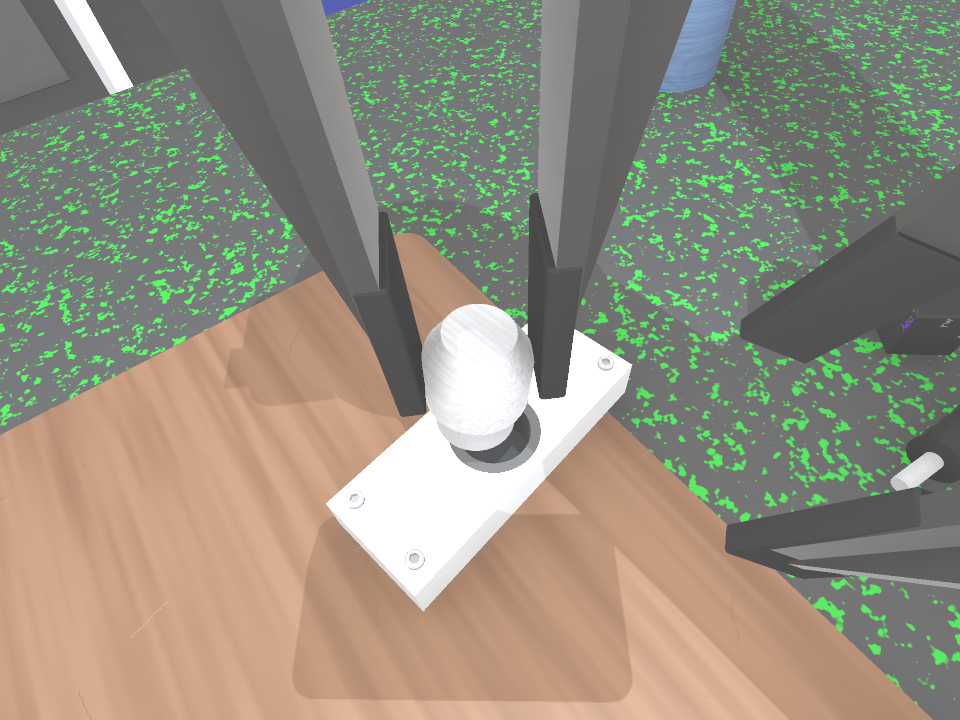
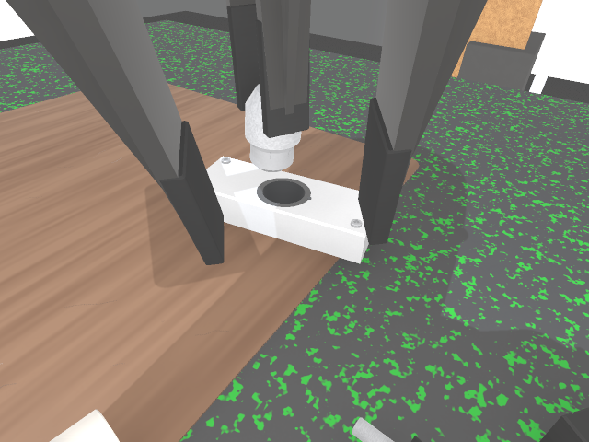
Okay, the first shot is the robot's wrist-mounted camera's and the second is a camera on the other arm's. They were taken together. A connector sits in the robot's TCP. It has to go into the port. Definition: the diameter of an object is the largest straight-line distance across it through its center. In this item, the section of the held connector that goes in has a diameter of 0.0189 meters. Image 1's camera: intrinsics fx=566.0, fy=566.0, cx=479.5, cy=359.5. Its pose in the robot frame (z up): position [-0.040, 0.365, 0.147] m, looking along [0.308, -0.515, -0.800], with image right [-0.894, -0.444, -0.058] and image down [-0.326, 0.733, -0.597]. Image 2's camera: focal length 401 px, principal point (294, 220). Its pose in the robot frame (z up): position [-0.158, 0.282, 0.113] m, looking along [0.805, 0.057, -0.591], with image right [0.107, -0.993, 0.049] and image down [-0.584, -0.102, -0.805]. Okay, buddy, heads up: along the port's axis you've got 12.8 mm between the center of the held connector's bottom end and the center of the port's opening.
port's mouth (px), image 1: (494, 430)
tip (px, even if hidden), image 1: (475, 421)
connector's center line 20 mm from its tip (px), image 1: (477, 374)
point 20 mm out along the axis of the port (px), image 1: (491, 388)
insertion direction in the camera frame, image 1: [0.06, 0.60, 0.80]
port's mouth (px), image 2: (283, 191)
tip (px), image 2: (271, 163)
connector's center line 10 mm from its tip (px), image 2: (272, 144)
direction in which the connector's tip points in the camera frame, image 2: [-0.08, 0.75, 0.65]
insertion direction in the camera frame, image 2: [-0.05, 0.81, 0.59]
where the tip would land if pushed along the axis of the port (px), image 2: (271, 188)
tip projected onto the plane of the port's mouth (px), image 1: (478, 446)

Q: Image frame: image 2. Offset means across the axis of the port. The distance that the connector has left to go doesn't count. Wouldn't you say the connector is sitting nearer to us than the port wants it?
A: No

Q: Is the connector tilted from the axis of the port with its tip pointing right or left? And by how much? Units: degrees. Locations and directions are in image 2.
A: left, 2°

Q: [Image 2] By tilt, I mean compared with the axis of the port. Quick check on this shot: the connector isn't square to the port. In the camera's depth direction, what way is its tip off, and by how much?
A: Away from the camera, 5°

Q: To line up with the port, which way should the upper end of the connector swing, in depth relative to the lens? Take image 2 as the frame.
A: Away from the lens

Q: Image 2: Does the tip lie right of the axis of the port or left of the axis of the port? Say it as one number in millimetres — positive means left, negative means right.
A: 5.9

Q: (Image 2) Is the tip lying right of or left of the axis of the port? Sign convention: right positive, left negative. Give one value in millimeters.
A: -5.9
